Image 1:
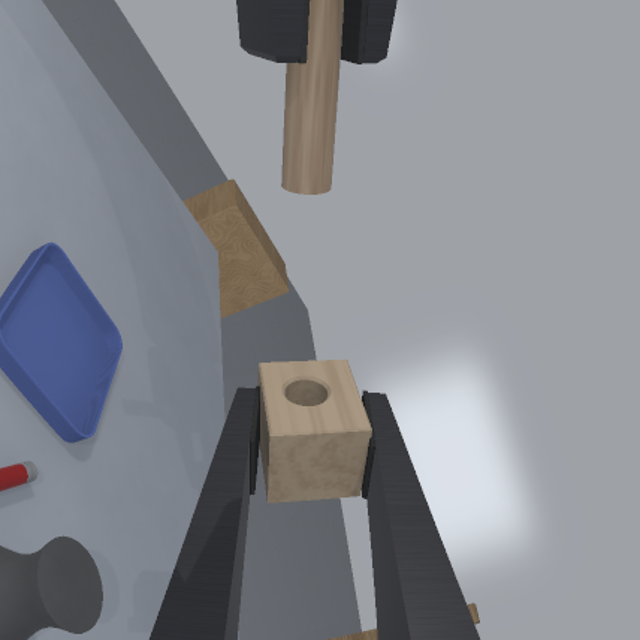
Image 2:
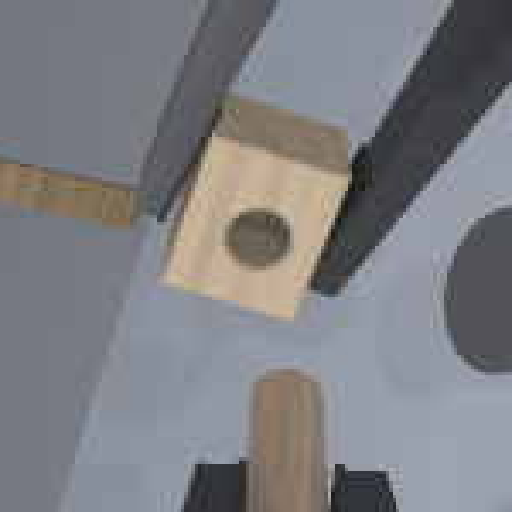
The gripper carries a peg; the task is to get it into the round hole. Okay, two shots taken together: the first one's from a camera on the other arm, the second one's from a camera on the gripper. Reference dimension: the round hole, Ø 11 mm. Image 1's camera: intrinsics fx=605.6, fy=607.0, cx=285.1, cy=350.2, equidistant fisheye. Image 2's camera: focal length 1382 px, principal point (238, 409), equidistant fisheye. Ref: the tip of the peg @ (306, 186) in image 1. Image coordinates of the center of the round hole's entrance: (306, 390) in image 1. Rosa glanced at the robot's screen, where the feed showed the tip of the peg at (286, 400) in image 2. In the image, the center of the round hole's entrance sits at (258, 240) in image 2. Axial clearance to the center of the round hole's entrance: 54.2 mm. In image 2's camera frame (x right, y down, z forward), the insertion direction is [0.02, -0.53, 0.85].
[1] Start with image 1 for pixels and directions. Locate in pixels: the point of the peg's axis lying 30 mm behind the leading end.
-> (314, 38)
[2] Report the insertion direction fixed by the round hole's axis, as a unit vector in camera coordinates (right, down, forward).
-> [-0.04, 0.83, 0.56]
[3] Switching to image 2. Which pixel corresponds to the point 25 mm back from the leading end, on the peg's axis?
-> (286, 510)
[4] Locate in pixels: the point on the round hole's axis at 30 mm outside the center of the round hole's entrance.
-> (256, 325)
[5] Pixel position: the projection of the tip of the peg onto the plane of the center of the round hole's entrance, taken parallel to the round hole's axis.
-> (284, 232)
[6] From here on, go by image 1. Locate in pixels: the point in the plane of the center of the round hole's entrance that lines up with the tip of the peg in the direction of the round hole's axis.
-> (293, 398)
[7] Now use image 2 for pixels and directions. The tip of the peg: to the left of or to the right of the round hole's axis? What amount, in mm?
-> Right, 4.4 mm
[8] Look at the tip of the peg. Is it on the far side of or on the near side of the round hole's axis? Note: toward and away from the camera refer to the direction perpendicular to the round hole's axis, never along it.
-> Near side
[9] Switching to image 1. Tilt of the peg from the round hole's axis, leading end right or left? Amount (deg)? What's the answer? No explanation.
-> 0°
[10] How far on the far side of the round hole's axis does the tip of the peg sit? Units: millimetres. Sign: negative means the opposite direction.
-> -3.5
